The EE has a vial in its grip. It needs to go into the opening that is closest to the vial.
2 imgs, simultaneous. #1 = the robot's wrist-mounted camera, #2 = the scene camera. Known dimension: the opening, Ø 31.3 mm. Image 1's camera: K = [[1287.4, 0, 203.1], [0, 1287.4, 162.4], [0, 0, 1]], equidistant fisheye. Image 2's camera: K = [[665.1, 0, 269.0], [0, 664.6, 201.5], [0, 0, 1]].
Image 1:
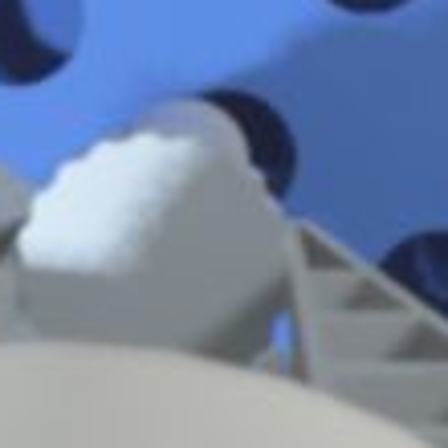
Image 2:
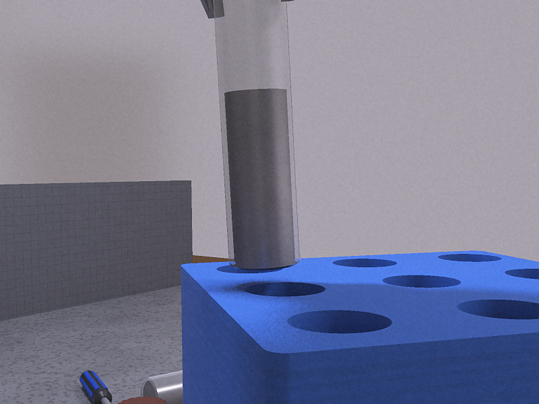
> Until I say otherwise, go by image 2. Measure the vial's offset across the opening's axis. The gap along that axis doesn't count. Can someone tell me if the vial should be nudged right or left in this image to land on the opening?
It should be nudged right.
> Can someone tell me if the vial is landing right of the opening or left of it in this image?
It's landing left of it.
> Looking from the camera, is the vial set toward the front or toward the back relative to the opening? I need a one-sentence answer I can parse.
It is set toward the back.
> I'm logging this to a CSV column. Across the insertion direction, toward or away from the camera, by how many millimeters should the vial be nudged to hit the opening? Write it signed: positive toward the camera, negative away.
6
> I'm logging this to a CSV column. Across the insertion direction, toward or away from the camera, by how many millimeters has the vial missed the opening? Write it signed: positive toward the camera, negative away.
-6
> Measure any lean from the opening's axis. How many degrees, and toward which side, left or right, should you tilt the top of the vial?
2 degrees, right
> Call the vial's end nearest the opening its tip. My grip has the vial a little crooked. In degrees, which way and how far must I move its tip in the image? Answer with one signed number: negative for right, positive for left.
2°
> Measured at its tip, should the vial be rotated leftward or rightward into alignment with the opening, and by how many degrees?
Leftward, 2°
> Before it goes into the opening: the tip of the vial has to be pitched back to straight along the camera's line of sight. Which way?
Toward the lens
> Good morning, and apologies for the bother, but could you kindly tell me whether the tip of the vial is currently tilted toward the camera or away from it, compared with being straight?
Away
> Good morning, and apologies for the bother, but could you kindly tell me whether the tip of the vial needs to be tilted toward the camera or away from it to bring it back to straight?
Toward
